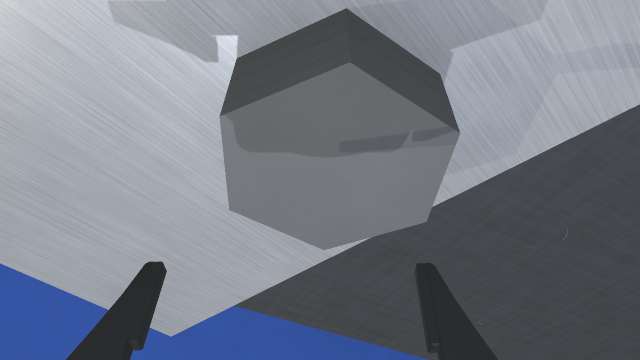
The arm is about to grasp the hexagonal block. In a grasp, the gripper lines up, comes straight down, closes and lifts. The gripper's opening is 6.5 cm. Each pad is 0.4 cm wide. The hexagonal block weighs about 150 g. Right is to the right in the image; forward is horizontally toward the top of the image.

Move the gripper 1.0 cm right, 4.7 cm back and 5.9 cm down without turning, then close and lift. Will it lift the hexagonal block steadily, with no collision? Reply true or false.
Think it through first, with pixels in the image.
Open fingertips: (251, 212) and (402, 212)
Their height above the table: 1.6 cm
Way in: clear.
The fingers overlap it by 1.8 cm from their tips.
They meet a corner or a slope.
That's too steep for friction to hold.
Answer: false
